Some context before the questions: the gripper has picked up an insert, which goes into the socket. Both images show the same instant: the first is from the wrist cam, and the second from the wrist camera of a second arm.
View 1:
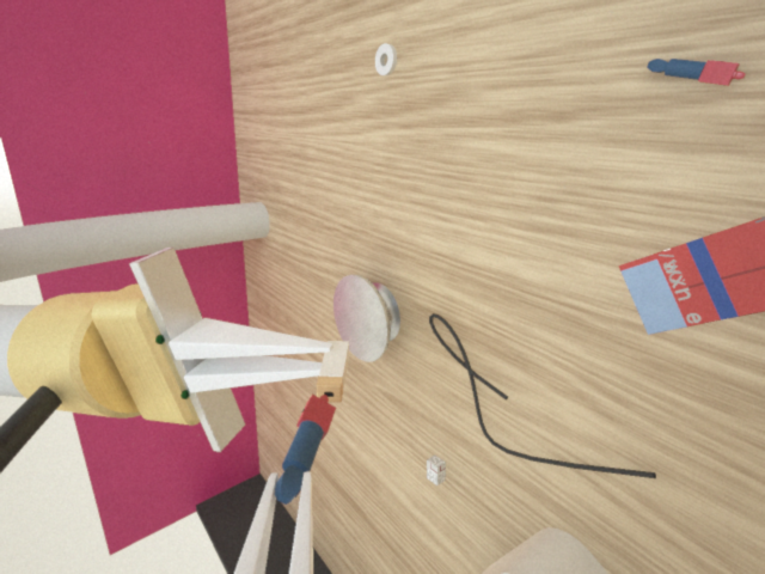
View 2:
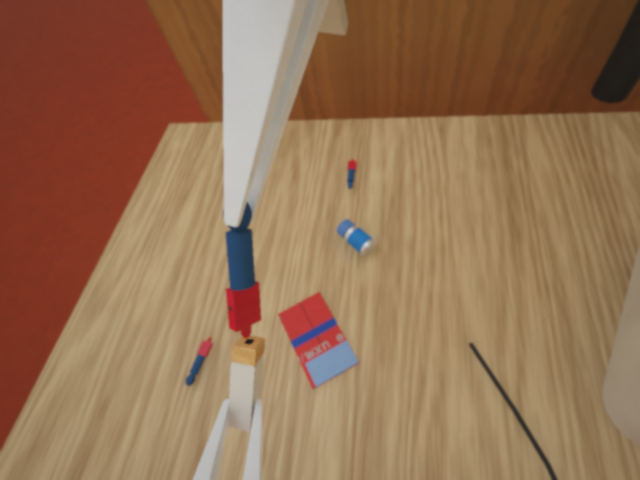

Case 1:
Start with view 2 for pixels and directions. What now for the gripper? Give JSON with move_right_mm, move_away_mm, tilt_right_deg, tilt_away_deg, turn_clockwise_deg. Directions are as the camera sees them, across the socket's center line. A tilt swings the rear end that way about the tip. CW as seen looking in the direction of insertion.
{"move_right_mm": 1.1, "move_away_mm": 0.8, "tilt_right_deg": 7, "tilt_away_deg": 3, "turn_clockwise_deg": -30}
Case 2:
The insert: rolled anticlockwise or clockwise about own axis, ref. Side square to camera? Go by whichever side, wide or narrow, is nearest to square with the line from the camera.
Anticlockwise
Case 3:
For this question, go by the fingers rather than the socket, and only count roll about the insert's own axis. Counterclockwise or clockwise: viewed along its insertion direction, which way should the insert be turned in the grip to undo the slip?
It should be turned counterclockwise in the grip.
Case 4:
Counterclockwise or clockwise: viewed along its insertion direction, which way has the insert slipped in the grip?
It has slipped clockwise in the grip.
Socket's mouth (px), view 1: (328, 394)
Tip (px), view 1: (325, 396)
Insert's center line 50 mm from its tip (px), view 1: (283, 498)
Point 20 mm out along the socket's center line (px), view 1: (321, 431)
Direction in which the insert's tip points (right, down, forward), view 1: [0.12, -0.36, 0.93]
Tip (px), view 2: (246, 336)
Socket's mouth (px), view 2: (249, 341)
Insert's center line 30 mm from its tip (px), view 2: (240, 256)
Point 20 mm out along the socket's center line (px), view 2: (252, 289)
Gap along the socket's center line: 2 mm
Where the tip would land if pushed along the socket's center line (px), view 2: (246, 342)
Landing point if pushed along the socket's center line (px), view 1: (326, 392)
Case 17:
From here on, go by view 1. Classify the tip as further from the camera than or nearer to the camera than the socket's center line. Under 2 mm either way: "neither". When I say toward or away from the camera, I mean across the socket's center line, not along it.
neither
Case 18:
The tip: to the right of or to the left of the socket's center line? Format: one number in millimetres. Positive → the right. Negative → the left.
-1
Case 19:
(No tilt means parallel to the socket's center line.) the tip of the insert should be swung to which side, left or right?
left
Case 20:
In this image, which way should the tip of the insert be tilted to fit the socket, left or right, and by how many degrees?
Left, 6 degrees
